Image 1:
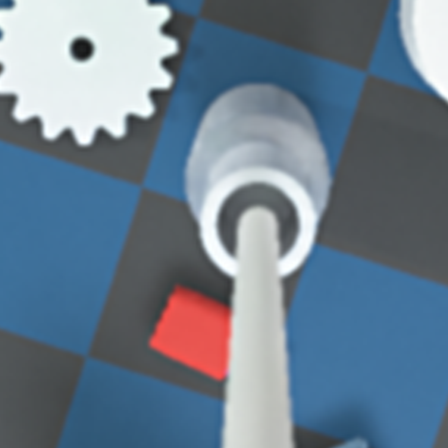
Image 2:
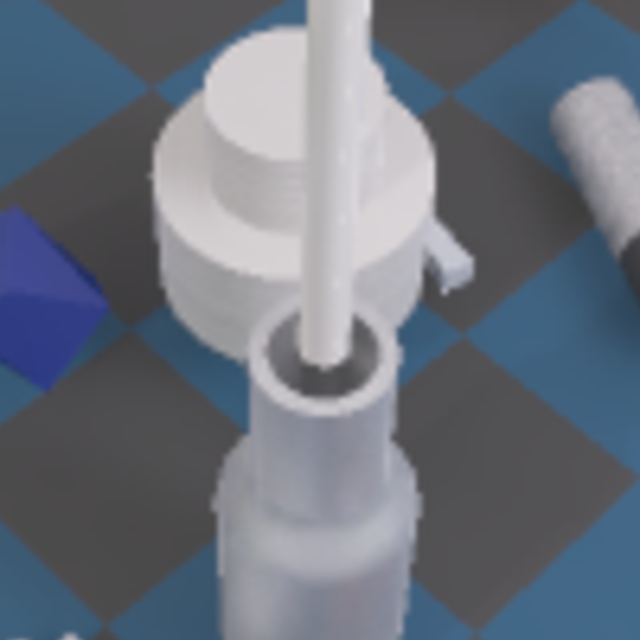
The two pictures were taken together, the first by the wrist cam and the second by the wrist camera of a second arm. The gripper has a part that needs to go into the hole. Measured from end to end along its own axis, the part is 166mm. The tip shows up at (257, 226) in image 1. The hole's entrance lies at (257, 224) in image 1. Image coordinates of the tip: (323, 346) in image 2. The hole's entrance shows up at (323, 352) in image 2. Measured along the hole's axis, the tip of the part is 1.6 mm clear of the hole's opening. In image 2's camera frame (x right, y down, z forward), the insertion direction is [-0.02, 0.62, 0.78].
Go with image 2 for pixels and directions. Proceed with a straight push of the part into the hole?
Yes. It's lined up and straight, so guide it straight in.
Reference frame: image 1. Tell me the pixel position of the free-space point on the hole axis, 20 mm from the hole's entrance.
(257, 249)
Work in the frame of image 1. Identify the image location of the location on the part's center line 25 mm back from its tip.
(257, 259)
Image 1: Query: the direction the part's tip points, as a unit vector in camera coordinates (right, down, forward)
[0.00, 0.00, 1.00]
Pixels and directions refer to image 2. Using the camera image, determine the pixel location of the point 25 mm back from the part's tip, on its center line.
(328, 245)
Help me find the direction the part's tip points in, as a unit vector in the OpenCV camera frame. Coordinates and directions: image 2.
[-0.02, 0.62, 0.78]
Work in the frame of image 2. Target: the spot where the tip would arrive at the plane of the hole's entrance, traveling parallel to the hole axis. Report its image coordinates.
(323, 352)
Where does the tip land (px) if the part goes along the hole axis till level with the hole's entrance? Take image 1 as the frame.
(257, 224)
